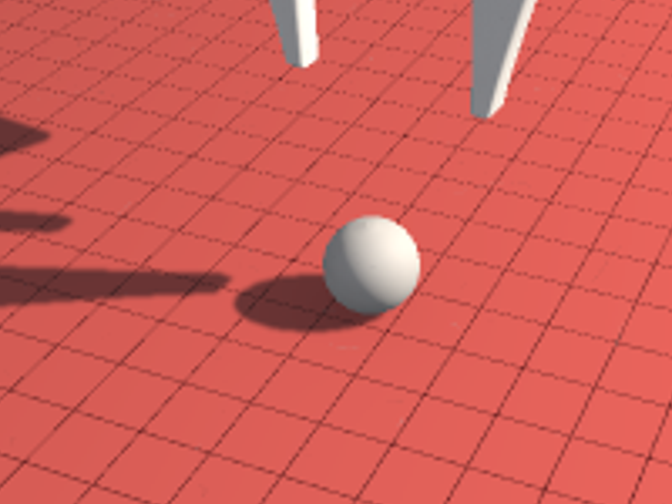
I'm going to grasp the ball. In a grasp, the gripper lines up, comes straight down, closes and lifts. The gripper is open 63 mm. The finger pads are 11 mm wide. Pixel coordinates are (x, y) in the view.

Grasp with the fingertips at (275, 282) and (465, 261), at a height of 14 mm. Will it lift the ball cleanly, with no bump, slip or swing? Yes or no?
Yes
